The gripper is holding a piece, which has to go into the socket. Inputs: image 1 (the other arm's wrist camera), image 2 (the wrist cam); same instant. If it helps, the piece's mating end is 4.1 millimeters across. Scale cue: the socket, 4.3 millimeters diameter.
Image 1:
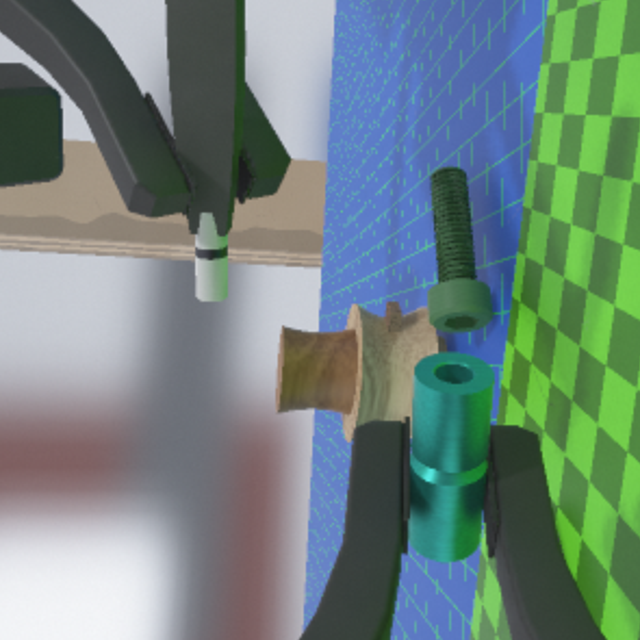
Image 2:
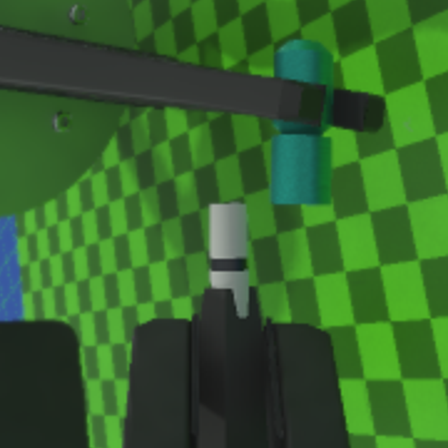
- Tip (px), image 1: (212, 296)
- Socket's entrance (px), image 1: (454, 372)
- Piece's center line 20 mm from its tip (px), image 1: (209, 145)
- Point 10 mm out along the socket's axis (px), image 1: (459, 289)
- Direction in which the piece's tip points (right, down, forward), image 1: [-0.05, 0.96, 0.28]
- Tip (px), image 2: (228, 204)
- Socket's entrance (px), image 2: (300, 204)
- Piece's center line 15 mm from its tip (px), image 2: (230, 346)
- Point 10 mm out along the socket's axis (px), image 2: (299, 274)
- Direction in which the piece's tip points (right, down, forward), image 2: [-0.01, -0.98, 0.18]
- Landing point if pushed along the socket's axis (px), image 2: (228, 201)
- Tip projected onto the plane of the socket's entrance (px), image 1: (212, 298)
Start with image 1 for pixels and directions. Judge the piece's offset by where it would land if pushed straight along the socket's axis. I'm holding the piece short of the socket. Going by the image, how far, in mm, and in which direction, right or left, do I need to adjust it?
28.8 mm, right
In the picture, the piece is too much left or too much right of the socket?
Too much left
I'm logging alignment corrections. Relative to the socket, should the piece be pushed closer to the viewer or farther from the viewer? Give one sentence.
It should be pushed closer to the viewer.
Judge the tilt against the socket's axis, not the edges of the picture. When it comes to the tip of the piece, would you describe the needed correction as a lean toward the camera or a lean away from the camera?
Away
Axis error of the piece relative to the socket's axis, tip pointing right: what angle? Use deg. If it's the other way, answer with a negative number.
-1
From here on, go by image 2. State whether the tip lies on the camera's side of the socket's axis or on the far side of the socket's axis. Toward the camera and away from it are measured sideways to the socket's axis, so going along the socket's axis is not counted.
Camera's side
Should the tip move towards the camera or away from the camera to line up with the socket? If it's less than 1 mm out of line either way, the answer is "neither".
Away
